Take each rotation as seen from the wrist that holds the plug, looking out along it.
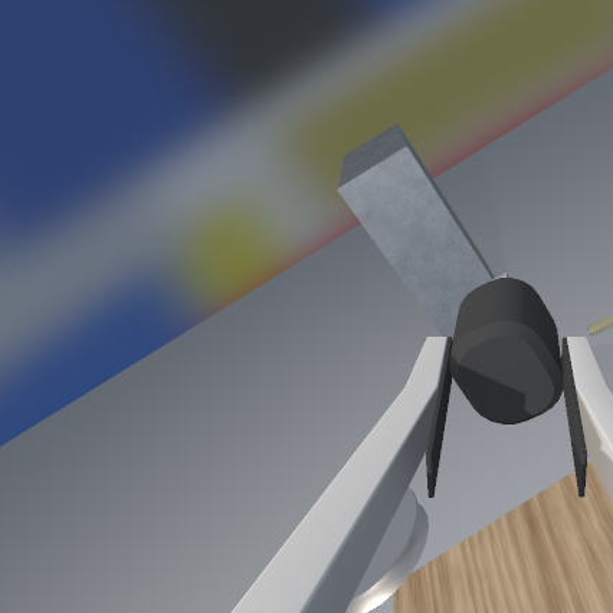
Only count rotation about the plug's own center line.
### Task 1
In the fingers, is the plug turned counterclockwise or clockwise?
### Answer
Counterclockwise
